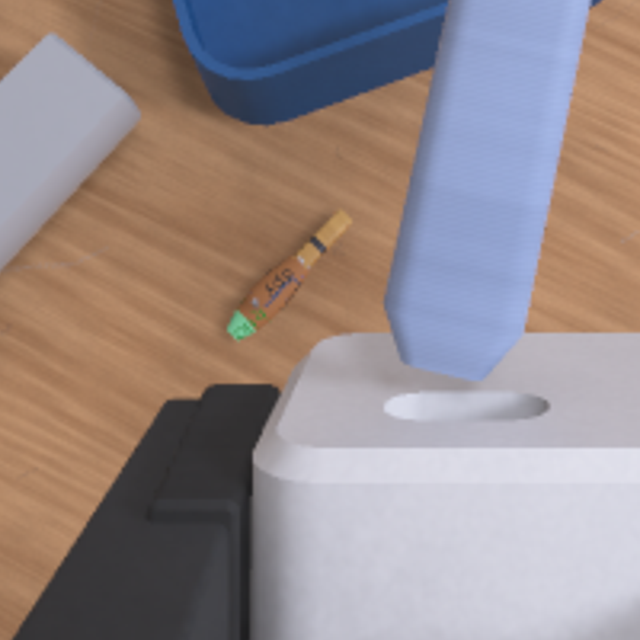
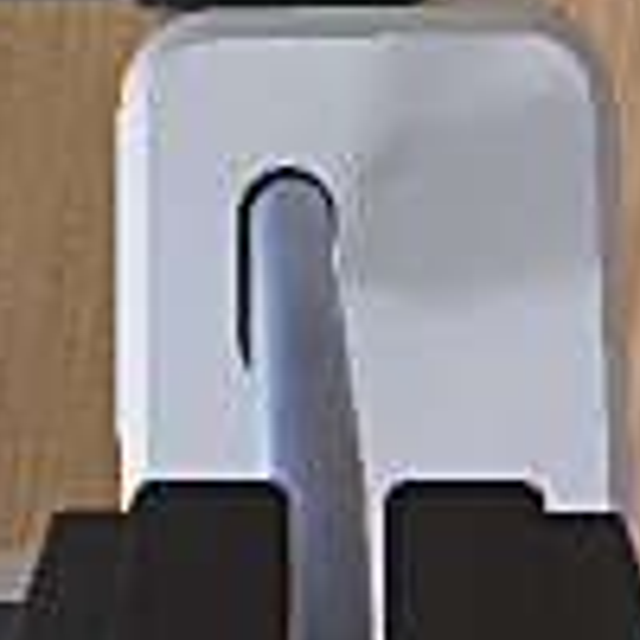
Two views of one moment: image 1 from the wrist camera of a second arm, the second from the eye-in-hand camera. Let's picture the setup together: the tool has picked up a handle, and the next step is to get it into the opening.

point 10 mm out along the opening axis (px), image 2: (287, 304)
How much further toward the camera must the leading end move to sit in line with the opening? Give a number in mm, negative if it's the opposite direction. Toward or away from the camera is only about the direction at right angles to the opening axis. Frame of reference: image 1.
0.2
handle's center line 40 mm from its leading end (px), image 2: (316, 548)
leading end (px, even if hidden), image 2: (289, 251)
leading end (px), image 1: (442, 368)
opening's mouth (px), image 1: (466, 406)
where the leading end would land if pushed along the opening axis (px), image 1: (442, 405)
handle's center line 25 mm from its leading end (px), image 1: (506, 64)
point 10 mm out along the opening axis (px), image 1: (467, 279)
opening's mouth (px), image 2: (287, 278)
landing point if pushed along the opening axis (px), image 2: (289, 244)
